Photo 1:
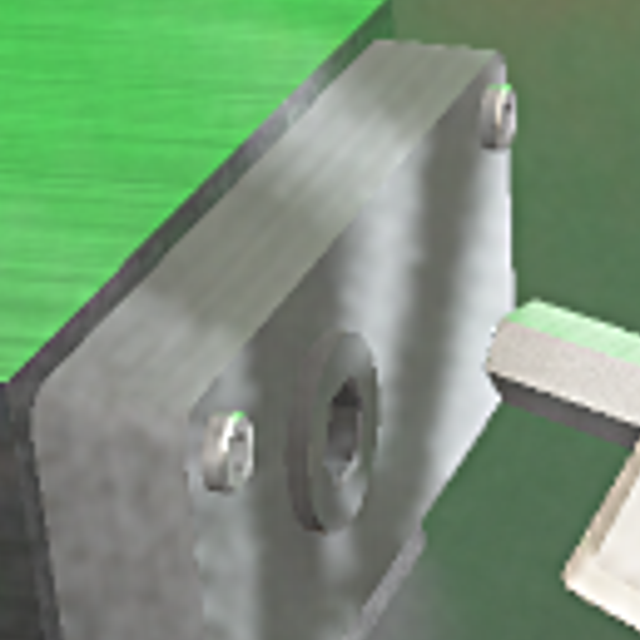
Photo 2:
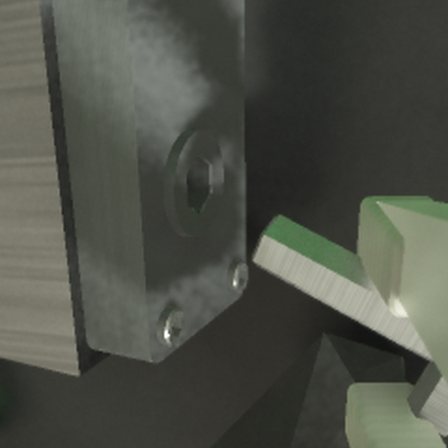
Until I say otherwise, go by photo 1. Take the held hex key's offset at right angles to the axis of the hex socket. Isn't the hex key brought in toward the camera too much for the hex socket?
Yes
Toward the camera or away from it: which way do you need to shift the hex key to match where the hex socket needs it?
Away
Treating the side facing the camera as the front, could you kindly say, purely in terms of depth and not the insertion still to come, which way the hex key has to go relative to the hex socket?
Toward the back
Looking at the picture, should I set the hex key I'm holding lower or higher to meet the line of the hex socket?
lower
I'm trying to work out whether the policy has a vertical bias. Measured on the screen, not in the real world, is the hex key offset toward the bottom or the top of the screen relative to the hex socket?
Top
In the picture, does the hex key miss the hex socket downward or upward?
It misses upward in the picture.
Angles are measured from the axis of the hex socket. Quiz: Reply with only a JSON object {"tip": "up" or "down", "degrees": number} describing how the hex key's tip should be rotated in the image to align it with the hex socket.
{"tip": "down", "degrees": 11}
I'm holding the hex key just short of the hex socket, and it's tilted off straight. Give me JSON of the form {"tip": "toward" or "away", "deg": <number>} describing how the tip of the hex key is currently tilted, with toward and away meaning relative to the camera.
{"tip": "away", "deg": 19}
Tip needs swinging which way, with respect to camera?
Toward the camera.
